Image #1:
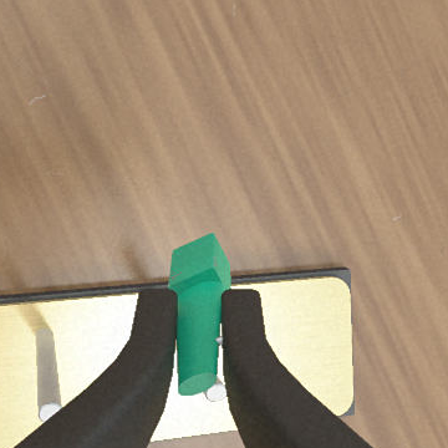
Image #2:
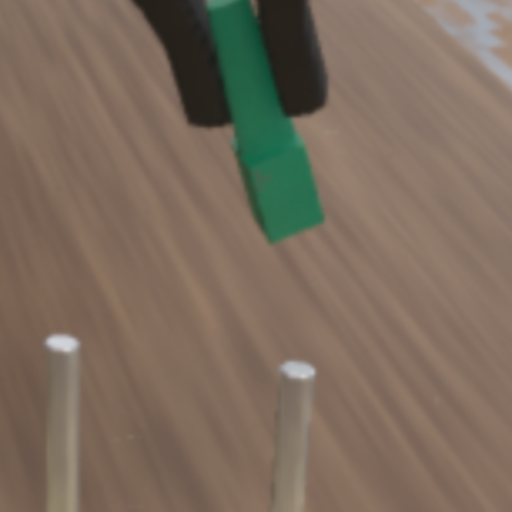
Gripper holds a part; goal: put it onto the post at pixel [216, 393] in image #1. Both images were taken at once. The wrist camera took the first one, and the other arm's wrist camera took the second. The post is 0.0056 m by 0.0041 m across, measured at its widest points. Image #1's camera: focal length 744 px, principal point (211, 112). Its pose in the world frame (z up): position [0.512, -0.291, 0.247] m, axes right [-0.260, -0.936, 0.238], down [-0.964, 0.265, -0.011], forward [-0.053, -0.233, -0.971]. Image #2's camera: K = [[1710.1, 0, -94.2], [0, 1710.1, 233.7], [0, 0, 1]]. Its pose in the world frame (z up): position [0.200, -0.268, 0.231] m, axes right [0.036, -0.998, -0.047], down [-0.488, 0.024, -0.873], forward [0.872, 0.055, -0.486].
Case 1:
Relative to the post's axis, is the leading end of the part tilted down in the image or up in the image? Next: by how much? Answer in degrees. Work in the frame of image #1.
up, 14°
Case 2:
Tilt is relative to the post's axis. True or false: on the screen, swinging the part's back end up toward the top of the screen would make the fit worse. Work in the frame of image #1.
False
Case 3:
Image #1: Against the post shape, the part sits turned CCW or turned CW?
CCW
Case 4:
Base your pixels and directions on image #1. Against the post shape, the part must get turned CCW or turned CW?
CW
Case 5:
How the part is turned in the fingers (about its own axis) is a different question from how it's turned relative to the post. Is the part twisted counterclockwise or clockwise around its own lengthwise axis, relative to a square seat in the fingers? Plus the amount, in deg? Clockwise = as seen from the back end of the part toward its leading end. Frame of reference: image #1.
counterclockwise, 26°
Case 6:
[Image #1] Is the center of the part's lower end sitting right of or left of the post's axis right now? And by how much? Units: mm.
left, 5.8 mm
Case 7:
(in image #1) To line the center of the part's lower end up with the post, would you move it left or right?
right
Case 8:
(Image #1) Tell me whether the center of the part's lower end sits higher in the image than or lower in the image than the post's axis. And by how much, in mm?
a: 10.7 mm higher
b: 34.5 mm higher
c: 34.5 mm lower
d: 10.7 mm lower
b
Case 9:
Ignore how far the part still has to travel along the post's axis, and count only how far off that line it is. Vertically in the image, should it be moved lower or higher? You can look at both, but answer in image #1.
Lower
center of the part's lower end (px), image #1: (201, 257)
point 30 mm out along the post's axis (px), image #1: (253, 446)
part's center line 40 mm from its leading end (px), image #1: (198, 354)
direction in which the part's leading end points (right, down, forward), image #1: [0.00, -0.24, 0.97]
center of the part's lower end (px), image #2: (289, 219)
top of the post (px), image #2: (297, 368)
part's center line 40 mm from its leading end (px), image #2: (239, 42)
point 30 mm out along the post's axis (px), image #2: (309, 207)
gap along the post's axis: 8.6 mm
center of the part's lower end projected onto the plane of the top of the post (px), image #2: (286, 261)
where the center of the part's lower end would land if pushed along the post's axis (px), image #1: (193, 251)
